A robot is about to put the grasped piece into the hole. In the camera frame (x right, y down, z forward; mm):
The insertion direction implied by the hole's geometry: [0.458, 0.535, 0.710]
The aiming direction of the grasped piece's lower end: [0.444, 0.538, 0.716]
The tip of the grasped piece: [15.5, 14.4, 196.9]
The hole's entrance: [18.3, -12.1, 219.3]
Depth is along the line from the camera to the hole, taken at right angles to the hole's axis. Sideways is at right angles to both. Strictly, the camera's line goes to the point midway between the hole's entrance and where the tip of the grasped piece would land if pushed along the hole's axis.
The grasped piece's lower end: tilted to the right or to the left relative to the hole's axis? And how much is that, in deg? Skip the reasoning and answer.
1° left
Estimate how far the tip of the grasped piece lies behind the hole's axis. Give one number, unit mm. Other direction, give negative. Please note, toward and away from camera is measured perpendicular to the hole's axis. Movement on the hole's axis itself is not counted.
-30.3
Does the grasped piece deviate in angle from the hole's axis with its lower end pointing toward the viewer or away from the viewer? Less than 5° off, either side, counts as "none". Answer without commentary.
none
